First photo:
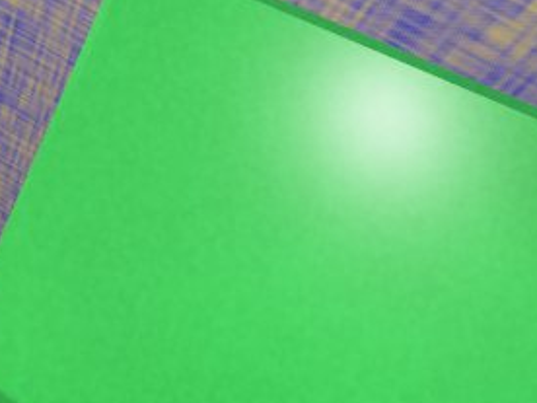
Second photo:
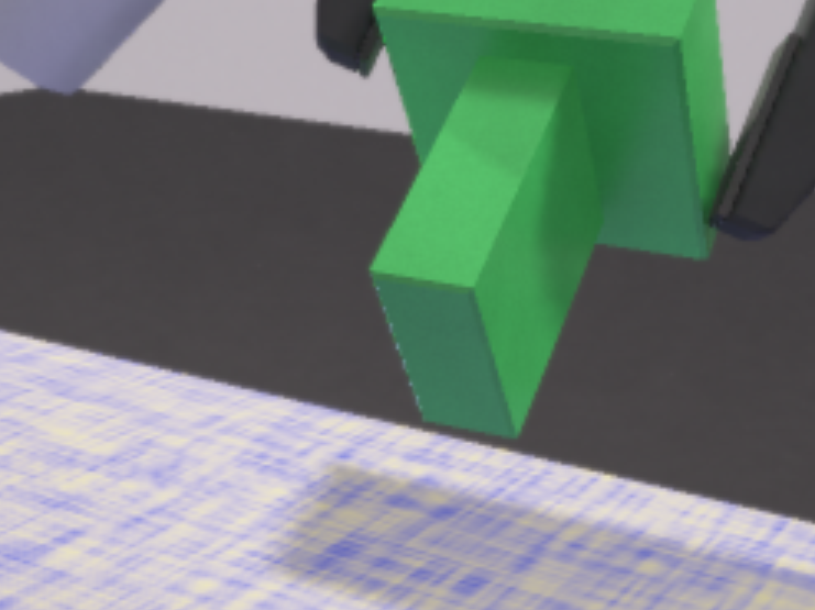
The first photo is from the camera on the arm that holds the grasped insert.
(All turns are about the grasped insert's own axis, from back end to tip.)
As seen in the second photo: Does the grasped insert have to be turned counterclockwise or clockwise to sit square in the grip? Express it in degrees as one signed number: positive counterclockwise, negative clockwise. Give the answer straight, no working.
-25
